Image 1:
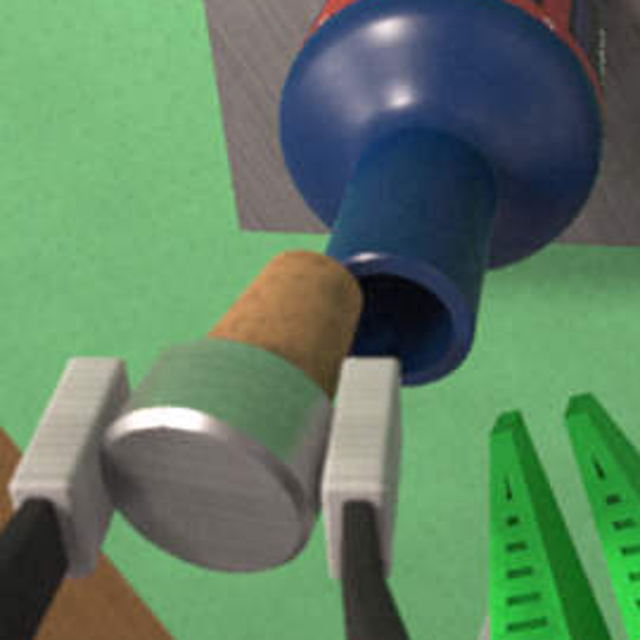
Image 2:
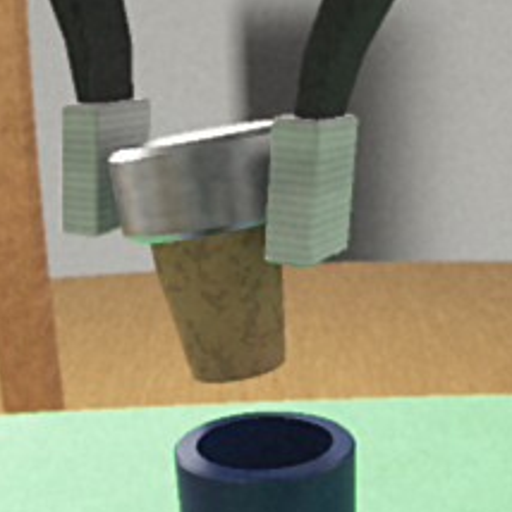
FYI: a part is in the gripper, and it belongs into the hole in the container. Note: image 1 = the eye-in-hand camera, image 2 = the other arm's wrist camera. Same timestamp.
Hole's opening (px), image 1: (389, 325)
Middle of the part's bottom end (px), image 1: (312, 290)
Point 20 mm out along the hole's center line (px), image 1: (358, 443)
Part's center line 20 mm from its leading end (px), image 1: (246, 414)
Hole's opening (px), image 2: (264, 441)
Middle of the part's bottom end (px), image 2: (238, 366)
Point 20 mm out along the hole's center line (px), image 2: (257, 285)
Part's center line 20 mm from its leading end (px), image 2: (212, 221)
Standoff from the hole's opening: 6 mm
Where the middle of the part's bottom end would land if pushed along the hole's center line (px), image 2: (241, 407)
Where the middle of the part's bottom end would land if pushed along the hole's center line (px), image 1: (323, 260)
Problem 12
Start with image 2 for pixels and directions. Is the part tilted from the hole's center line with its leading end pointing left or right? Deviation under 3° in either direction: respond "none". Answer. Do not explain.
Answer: Right
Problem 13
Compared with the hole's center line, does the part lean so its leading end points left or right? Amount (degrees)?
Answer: 7° right
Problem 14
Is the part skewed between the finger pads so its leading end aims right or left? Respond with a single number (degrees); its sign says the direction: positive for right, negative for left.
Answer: 13
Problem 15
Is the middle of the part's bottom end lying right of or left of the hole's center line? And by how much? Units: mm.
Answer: 3 mm left
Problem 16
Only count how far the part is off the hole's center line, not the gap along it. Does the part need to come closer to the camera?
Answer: Yes.
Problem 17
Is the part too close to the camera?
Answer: No.
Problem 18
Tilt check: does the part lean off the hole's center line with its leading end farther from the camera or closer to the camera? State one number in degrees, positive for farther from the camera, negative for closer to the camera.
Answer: -1
